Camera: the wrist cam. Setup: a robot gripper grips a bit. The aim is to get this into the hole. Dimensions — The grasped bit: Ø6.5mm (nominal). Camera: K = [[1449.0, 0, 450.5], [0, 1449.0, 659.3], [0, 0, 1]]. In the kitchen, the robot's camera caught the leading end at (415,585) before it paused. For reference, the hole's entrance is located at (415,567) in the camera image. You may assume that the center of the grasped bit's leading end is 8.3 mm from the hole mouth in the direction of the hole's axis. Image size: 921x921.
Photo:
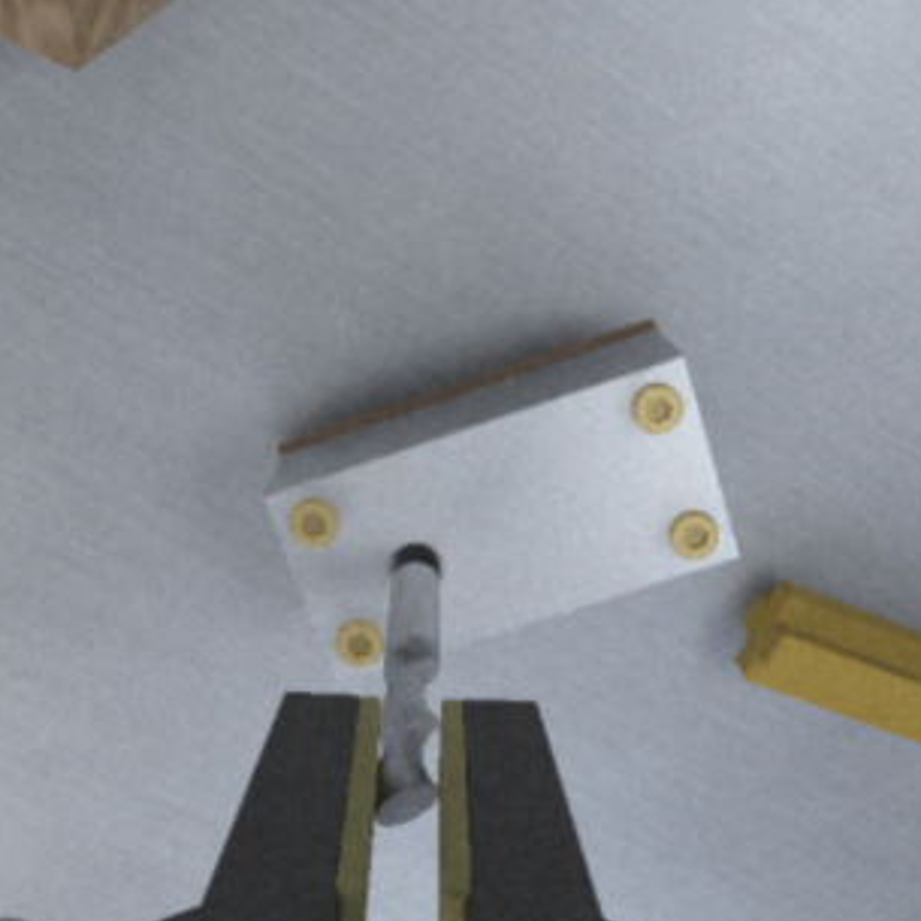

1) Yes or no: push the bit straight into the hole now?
Yes. It's lined up and straight, so slide it straight in.

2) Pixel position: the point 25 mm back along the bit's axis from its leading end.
(413,649)

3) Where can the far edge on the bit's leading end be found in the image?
(415,603)

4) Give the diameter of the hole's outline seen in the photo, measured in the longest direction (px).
49

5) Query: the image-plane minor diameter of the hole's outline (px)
47

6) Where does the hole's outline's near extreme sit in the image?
(416,544)

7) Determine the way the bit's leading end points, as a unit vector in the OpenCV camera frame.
[-0.01, -0.35, 0.94]

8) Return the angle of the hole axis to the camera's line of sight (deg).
16.2

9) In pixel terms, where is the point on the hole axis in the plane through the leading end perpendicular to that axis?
(415,585)

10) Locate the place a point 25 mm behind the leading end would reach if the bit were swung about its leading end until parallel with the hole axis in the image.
(413,648)

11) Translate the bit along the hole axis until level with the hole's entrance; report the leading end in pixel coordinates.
(416,567)

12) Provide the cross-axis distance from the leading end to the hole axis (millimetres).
0.1
